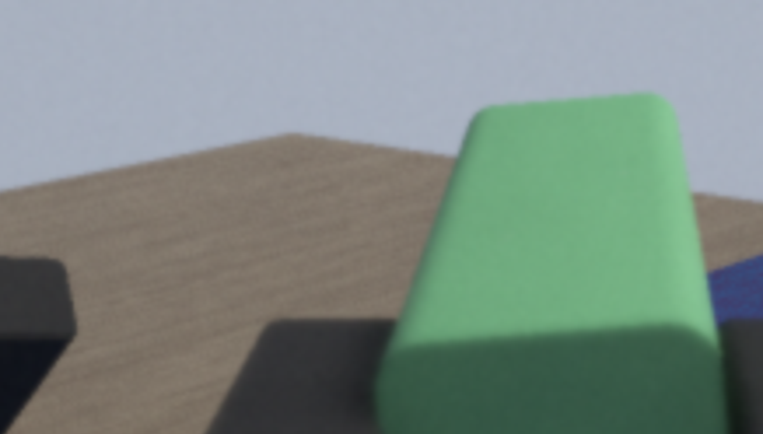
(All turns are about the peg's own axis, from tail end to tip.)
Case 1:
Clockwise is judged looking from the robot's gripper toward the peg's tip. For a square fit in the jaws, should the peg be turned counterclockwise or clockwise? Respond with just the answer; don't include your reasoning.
clockwise
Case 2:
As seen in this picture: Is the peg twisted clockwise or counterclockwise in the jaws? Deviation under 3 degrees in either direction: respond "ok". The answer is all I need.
counterclockwise
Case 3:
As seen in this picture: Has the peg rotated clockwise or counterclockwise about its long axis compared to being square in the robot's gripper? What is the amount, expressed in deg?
4.9 degrees counterclockwise
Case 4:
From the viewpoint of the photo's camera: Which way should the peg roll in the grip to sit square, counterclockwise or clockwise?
clockwise
